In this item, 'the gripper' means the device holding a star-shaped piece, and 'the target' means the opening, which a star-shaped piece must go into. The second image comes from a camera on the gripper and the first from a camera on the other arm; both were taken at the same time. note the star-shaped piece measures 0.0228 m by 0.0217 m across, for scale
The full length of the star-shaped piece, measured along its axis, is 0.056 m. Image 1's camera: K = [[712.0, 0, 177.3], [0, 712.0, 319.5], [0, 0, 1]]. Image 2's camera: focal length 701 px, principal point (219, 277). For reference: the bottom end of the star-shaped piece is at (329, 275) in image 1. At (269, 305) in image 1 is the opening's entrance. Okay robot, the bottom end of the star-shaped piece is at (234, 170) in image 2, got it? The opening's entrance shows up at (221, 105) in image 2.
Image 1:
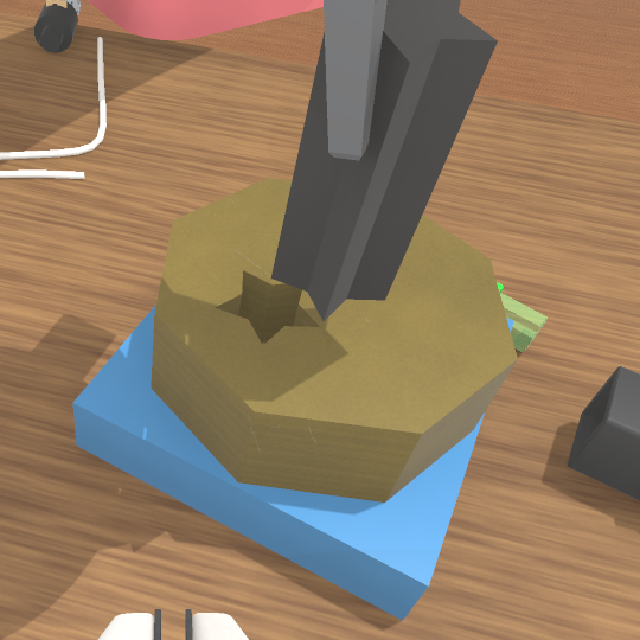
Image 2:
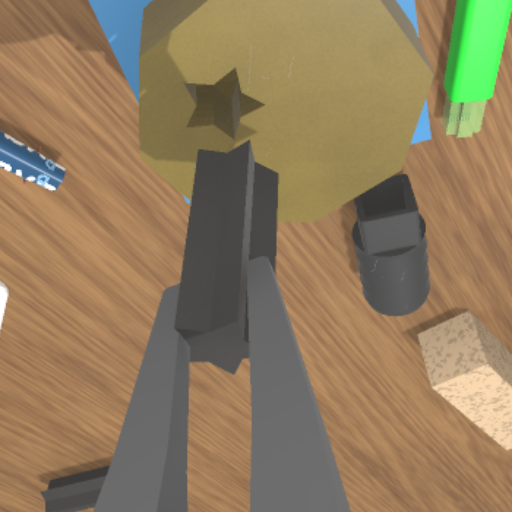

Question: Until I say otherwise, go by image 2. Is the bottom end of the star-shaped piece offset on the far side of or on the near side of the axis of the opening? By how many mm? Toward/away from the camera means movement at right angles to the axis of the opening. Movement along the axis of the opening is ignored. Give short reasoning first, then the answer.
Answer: Image 2: tip at (234, 170), opening at (221, 105)
Image 1: tip at (329, 275), opening at (269, 305)
Let g be the gap along the axis, d the offset away from image 2's camera, and s the offset to the right in image 2
s ≈ 2.6 mm
In image 2 it looks 17.3 mm out along the axis: 0.56 g + 0.83 d - 0.01 s = 17.3
In image 1 it looks 8.4 mm out along the axis: 0.71 g - 0.36 d + 0.6 s = 8.4
Solving: g = 15.1 mm, d = 10.7 mm
Final answer: 10.7 mm to the far side
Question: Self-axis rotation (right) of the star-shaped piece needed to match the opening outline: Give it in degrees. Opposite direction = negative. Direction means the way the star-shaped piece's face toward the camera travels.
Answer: -1
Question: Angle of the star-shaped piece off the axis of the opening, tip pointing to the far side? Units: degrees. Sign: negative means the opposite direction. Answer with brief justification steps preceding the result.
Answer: If it were straight, the star-shaped piece would be seen about 40° from end-on
It's seen about 44° from end-on
Its rear end leans 44 - 40 = 4° to the far side, so its tip points to the near side
Final answer: -4
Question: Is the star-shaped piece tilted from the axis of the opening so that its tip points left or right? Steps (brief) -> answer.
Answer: Tip at (234, 170)
50 mm back along its center line: (221, 324)
If it were straight, that would be at (243, 315)
The difference has a component of 22.8 px left
At about 4.45 px/mm, that's 22.8 / 4.45 = 5.1 mm
Its rear end leans asin(5.1 / 50) = 6° that way, so its tip points right
Final answer: Right
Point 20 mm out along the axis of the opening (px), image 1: (283, 236)
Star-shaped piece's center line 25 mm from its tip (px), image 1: (358, 182)
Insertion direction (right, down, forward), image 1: [-0.06, 0.68, 0.73]
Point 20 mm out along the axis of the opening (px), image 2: (223, 151)
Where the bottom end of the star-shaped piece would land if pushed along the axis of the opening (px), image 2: (232, 136)
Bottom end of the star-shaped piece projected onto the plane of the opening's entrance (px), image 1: (314, 325)
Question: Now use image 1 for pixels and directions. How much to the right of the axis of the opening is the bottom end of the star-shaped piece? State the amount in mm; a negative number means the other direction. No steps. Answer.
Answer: +10.7
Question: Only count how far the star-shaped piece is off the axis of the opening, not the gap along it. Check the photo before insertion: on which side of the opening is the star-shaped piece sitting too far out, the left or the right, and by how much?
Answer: The right, 10.7 mm
